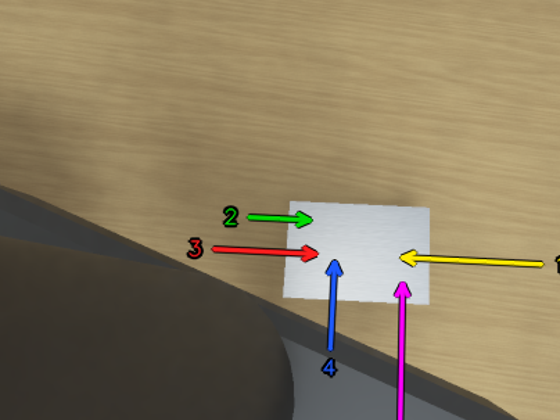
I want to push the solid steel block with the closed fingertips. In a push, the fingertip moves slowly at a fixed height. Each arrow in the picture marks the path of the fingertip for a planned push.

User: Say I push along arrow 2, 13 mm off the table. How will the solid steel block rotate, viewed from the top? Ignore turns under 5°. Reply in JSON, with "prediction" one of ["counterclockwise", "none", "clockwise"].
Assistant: {"prediction": "clockwise"}
